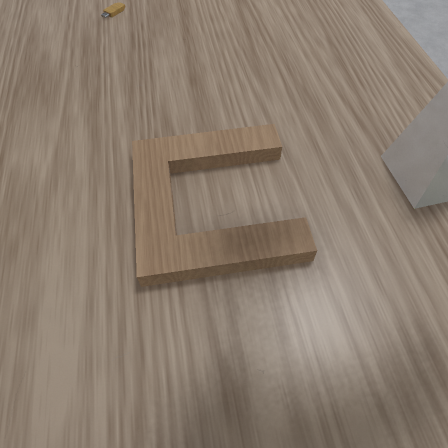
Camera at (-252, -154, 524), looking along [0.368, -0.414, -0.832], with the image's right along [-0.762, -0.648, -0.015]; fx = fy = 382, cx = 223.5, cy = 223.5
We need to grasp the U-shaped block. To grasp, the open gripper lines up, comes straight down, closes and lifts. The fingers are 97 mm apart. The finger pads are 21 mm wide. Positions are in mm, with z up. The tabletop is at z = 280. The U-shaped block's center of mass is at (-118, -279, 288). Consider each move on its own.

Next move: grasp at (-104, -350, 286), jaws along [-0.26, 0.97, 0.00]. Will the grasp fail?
No

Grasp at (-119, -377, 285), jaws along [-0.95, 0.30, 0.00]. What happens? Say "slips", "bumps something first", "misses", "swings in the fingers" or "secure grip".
slips

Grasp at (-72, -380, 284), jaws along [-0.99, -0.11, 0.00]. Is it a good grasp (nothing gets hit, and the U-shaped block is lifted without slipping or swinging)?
No.

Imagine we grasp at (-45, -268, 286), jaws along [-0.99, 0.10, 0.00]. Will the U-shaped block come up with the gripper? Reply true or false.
false

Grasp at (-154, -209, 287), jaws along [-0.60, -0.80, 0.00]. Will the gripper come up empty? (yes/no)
yes

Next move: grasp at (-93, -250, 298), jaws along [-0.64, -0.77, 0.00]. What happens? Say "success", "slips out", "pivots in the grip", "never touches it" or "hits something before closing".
never touches it

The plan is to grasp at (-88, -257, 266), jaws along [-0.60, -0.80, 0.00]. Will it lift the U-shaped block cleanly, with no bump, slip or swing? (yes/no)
no
